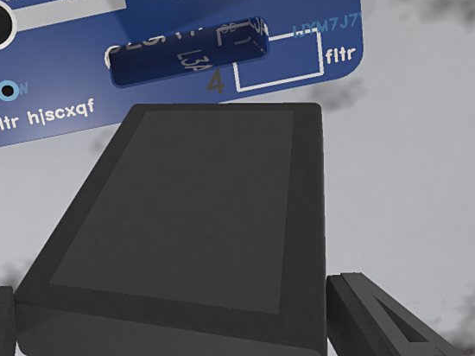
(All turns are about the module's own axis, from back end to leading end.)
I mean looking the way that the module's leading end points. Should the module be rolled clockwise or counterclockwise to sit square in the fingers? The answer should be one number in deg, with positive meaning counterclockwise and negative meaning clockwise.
-7.9
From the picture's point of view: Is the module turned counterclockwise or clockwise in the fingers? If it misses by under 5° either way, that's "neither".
Counterclockwise
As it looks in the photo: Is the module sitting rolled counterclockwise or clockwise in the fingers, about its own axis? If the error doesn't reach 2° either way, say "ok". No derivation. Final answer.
Counterclockwise
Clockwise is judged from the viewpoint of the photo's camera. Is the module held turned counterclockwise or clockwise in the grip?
Counterclockwise
